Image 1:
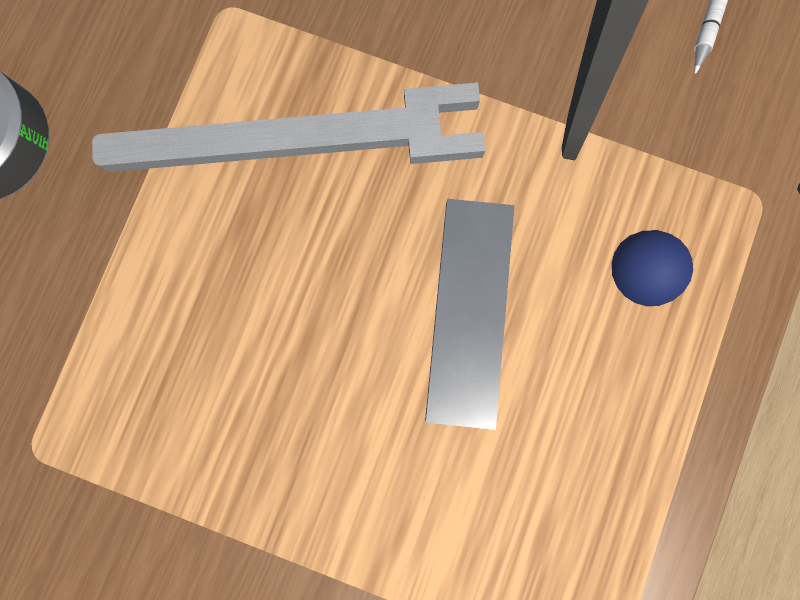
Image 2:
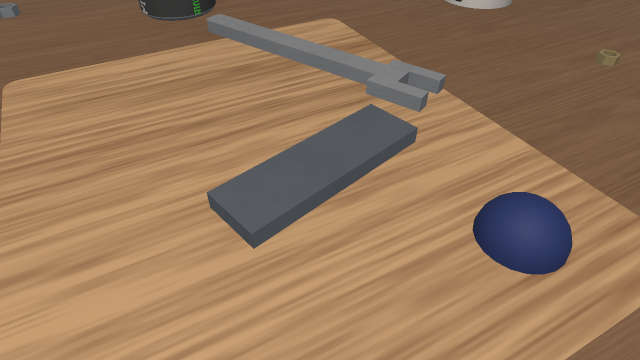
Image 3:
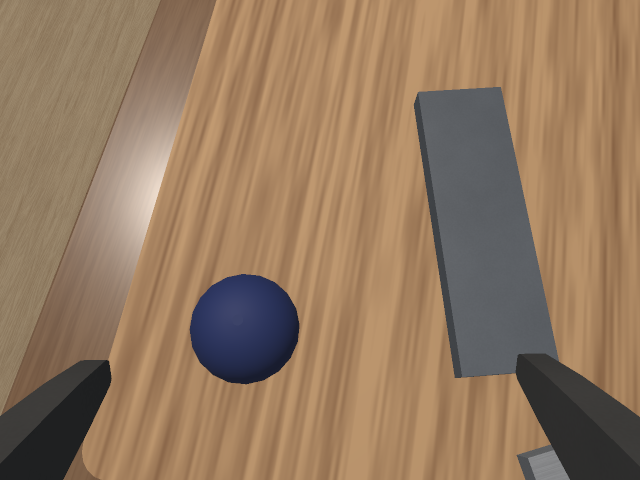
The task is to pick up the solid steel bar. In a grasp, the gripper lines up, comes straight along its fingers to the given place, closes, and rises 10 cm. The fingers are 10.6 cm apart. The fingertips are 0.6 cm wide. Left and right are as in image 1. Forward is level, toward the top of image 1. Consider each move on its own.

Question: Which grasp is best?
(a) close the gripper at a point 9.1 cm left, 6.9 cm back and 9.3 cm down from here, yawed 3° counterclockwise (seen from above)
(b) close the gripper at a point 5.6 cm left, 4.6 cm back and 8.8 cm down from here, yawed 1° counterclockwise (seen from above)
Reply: (a)
